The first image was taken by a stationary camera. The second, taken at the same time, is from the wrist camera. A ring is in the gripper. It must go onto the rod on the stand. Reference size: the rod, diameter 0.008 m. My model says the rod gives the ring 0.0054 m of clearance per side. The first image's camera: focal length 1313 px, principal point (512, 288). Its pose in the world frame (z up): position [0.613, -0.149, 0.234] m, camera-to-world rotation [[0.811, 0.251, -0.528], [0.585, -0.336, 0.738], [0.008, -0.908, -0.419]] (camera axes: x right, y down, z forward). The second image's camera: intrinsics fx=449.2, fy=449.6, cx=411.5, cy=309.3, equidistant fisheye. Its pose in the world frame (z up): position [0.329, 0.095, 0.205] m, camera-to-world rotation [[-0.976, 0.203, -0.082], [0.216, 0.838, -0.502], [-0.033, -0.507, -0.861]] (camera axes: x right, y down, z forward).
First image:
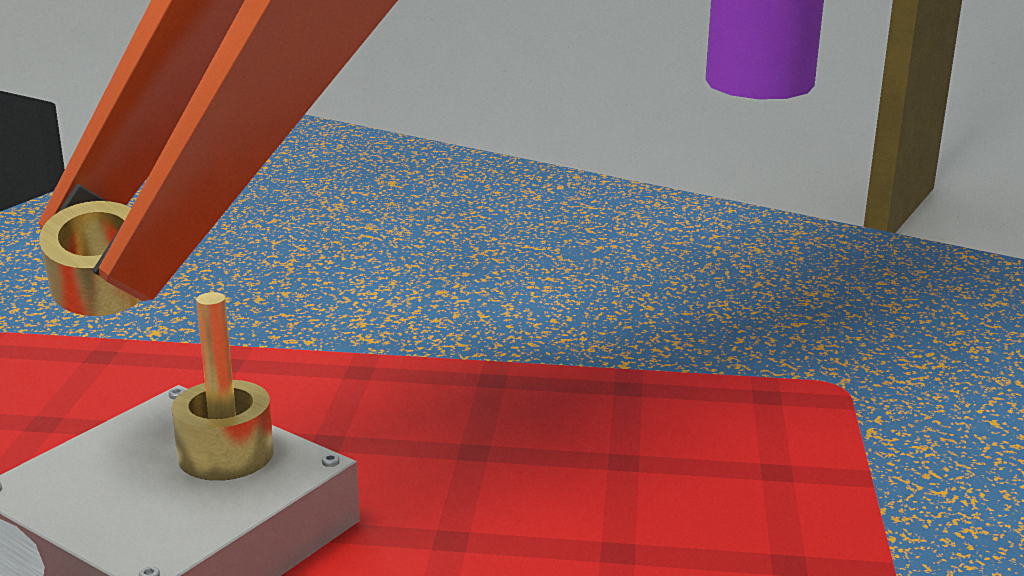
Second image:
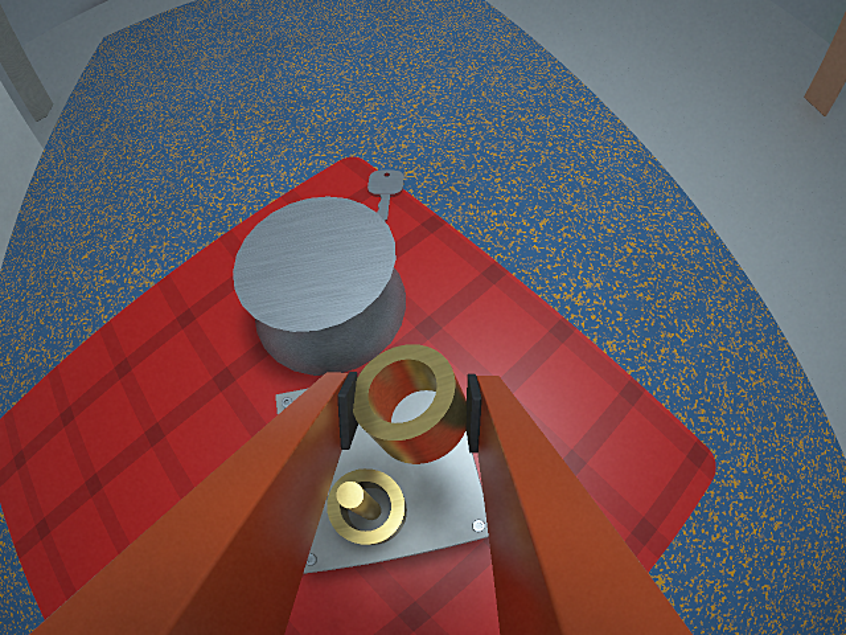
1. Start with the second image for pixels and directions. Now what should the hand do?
Tilt the ring's rear end 15.6 degrees right and 8.7 degrees down in the image, pivoting on its leading end. Shift the ring 20.8 mm left and 22.1 mm down in the image. Then push it straight on.
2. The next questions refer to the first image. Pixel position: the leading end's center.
(102, 282)
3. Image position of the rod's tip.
(210, 298)
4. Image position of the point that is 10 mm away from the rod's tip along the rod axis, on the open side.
(207, 266)
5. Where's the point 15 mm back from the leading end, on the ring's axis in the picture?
(95, 241)
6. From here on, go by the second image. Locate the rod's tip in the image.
(349, 494)
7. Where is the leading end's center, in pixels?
(421, 418)
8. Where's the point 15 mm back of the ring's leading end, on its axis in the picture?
(405, 395)
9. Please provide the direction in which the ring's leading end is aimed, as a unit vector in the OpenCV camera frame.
[0.30, 0.61, 0.73]
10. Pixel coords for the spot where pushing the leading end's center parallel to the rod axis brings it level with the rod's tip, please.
(421, 422)
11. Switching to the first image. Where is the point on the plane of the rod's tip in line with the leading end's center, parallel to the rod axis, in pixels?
(104, 296)
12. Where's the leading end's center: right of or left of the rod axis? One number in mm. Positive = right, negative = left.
-28.9
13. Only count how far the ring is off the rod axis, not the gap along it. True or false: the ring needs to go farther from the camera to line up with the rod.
False
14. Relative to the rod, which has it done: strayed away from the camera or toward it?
away
